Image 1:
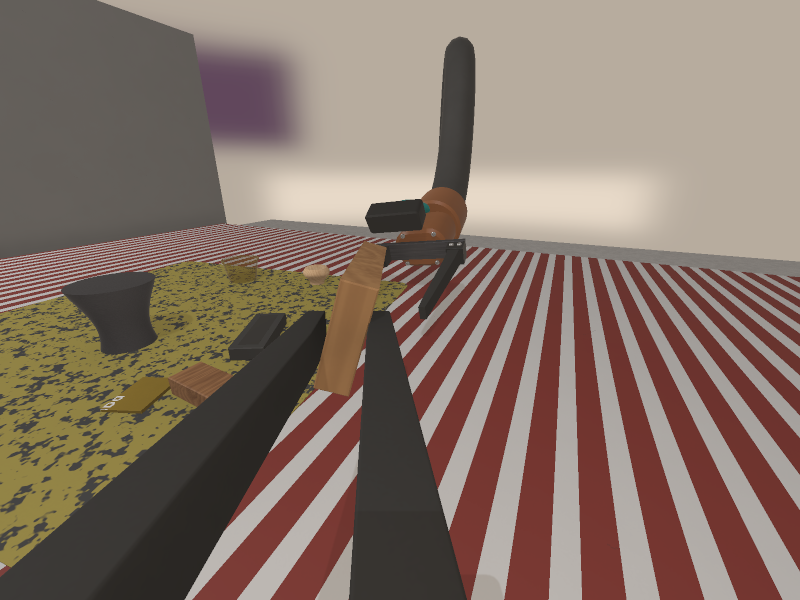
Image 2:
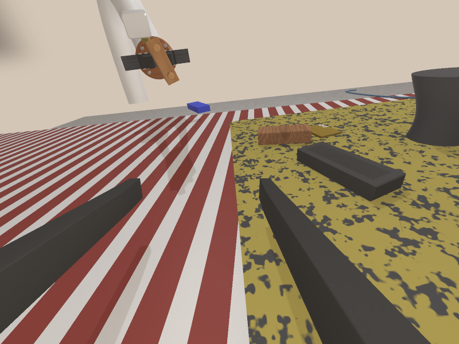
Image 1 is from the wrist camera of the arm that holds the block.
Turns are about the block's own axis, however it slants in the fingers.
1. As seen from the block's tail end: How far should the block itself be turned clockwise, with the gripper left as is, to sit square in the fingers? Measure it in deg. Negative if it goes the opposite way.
-16.3
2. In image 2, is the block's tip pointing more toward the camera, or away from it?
Toward
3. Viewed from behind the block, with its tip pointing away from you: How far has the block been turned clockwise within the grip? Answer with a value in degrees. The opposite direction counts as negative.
16.3
